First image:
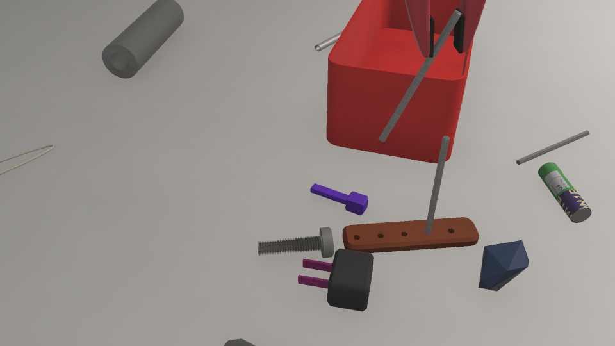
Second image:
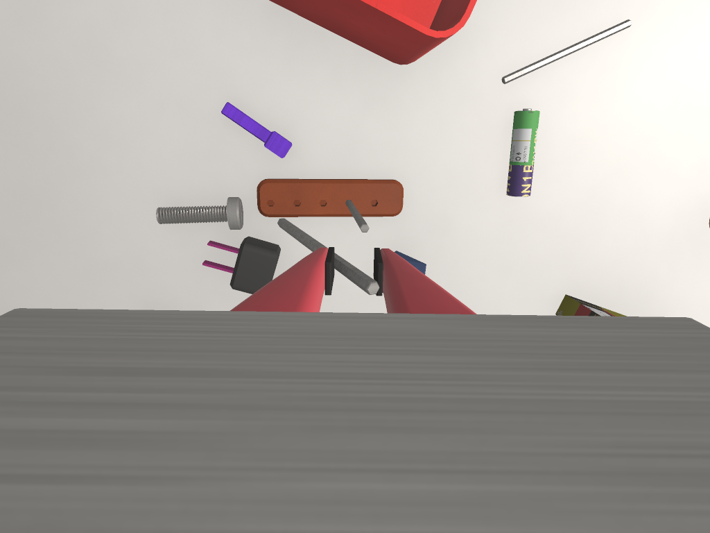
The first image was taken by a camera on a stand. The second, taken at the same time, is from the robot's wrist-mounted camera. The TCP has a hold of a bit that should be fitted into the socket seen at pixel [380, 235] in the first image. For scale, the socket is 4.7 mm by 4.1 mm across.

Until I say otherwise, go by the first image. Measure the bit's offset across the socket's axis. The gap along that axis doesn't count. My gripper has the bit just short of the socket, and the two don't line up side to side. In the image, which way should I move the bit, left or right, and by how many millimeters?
Right, 5.5 mm
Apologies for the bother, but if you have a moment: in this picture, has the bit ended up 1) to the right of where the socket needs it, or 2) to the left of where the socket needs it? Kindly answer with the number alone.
2
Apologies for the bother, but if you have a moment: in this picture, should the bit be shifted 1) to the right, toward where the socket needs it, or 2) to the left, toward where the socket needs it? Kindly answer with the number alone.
1
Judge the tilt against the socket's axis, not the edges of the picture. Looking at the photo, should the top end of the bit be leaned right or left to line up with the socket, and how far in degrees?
Left, 21°
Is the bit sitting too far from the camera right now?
Yes
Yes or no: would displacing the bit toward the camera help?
Yes
